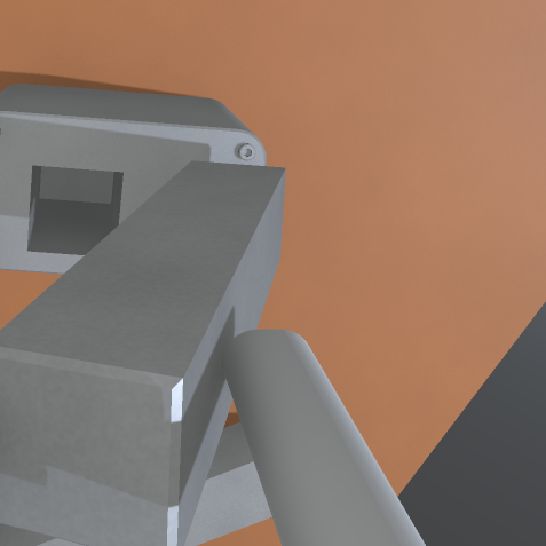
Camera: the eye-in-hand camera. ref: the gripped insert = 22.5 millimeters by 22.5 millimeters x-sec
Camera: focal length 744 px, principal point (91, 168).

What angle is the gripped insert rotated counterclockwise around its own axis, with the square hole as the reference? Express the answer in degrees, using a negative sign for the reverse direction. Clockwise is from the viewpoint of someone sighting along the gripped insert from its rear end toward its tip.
4.5
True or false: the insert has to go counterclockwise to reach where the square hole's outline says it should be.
False.
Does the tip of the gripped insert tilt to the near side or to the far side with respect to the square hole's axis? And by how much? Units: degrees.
7.6° to the far side
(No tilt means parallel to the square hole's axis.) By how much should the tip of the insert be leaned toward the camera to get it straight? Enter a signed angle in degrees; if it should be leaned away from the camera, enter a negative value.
7.6°
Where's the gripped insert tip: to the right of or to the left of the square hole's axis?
Right
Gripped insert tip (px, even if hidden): (236, 208)
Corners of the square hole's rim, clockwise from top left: (32, 165), (123, 172), (115, 257), (27, 251)
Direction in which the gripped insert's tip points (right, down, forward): [0.34, -0.20, 0.92]
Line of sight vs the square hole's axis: 18.0°
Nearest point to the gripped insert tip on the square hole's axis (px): (73, 226)
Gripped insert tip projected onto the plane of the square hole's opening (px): (228, 195)
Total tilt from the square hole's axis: 19.8°
